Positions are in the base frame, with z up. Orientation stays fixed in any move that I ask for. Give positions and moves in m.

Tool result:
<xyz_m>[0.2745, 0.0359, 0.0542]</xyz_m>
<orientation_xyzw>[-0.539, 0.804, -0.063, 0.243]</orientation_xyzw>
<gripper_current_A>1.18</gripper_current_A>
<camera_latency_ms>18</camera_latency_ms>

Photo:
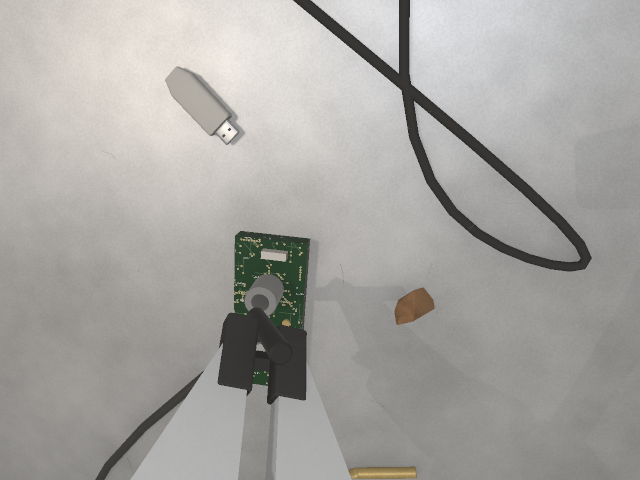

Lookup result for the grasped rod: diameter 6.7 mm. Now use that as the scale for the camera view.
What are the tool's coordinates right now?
[0.2745, 0.0359, 0.0542]
